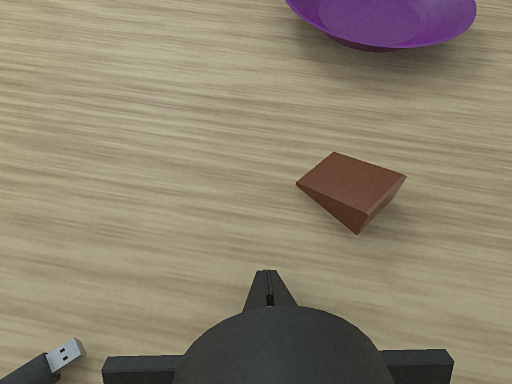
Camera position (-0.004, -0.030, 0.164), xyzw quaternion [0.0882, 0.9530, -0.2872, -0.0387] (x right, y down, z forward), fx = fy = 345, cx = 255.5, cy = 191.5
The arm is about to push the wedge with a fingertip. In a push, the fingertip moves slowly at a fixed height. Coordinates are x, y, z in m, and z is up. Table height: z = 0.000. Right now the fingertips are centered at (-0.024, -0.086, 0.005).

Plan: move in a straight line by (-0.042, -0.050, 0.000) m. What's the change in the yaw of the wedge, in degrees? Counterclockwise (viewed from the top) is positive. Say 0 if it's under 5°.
-28

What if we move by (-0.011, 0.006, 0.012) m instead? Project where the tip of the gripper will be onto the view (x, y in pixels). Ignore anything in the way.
(294, 274)
